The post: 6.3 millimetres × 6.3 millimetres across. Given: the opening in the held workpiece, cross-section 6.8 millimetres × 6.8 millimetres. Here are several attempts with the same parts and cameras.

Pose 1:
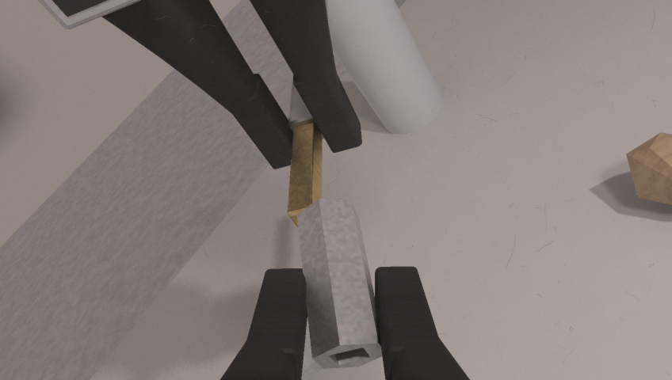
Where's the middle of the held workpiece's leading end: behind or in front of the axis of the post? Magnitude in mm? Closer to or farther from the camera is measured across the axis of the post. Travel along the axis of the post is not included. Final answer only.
in front, 4 mm
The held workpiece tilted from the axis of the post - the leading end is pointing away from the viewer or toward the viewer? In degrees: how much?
toward, 4°
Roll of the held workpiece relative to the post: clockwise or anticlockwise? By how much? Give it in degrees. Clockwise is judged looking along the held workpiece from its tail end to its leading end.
clockwise, 4°
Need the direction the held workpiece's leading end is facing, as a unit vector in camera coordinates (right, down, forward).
[-0.14, -0.79, 0.60]

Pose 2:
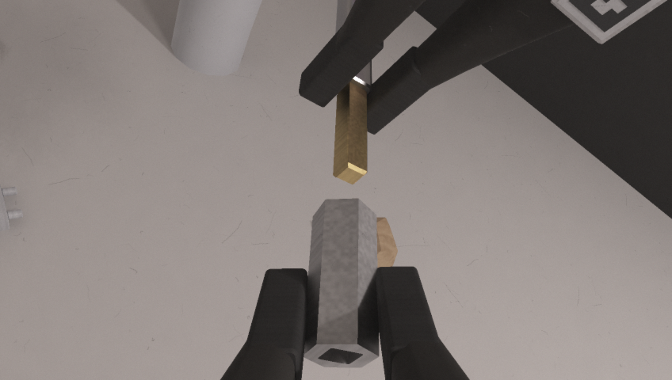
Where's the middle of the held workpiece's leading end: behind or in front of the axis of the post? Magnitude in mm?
0 mm
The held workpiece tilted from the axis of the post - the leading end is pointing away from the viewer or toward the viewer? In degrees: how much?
0°
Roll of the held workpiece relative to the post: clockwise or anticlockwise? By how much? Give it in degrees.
anticlockwise, 10°
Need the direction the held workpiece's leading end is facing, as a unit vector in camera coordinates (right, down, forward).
[0.04, -0.79, 0.61]

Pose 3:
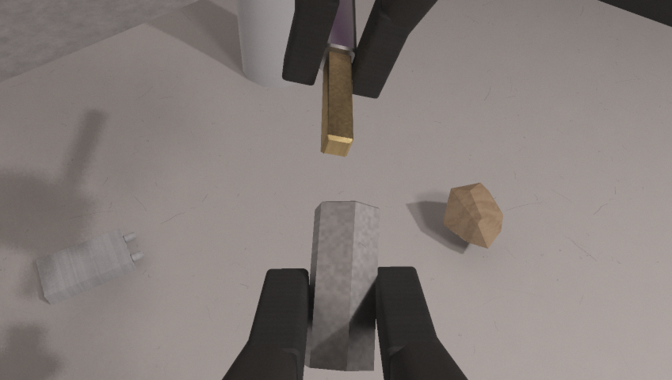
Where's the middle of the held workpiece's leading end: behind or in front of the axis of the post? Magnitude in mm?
behind, 3 mm
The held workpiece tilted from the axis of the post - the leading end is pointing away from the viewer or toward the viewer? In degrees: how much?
toward, 21°
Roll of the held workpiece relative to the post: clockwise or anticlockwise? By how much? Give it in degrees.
anticlockwise, 1°
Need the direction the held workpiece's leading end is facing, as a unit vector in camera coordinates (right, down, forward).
[0.06, -0.96, 0.27]

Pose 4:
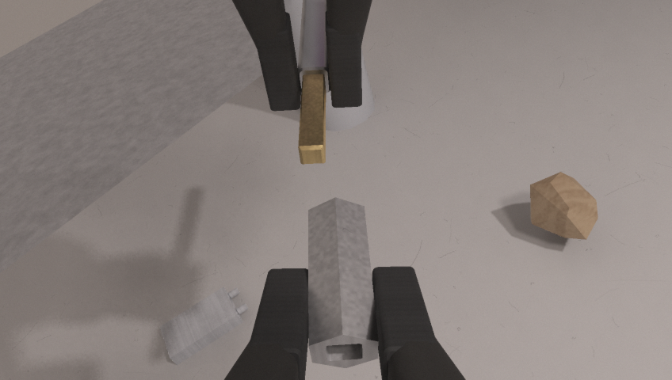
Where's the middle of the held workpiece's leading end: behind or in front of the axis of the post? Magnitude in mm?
behind, 3 mm
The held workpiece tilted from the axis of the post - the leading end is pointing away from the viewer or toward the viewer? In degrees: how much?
away, 1°
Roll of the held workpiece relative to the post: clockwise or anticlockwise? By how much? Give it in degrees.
0°
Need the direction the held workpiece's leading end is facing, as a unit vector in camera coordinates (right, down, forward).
[-0.04, -0.74, 0.67]

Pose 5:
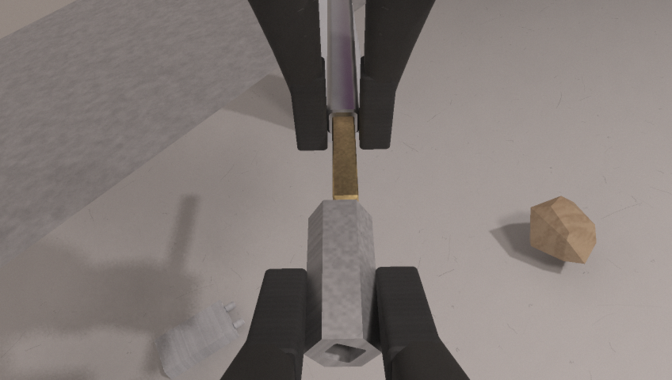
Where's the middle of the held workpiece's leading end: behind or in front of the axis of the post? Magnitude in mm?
in front, 4 mm
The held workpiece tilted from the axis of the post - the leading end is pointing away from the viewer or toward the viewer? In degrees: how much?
0°
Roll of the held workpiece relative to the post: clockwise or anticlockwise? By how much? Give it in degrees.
clockwise, 30°
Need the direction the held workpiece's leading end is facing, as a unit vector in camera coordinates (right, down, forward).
[-0.01, -0.75, 0.66]
